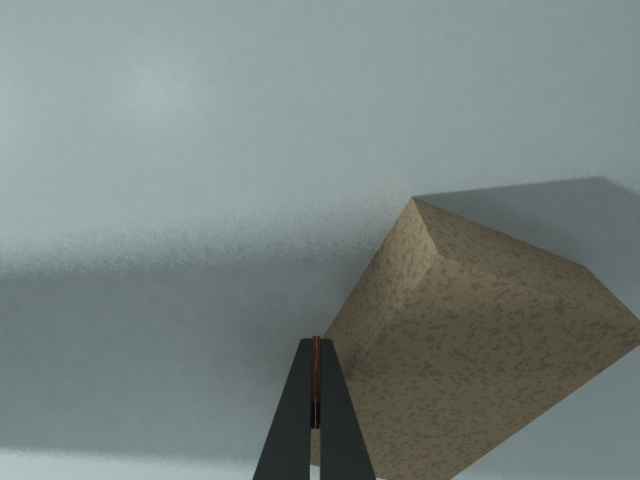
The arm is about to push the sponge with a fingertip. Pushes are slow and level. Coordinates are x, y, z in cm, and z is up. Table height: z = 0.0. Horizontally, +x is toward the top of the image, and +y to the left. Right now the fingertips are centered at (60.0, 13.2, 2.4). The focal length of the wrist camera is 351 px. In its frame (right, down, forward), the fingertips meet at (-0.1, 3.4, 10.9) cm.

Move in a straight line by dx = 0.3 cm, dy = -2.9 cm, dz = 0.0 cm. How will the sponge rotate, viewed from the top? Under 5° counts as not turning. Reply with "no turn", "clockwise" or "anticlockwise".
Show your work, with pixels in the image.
The push goes from (316, 349) to (409, 343).
In the image, it goes mostly right.
The center of mass is at (426, 368). Projected to the push's height, it's at (432, 391).
The push's line passes above the center of mass.
Pushing right, above the center of mass, turns it clockwise.
Answer: clockwise

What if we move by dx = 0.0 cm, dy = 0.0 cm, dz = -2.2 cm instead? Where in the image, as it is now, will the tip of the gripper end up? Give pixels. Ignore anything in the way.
(316, 298)

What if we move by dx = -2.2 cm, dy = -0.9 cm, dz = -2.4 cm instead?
(339, 336)

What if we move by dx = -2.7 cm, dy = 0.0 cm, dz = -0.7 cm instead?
(316, 380)
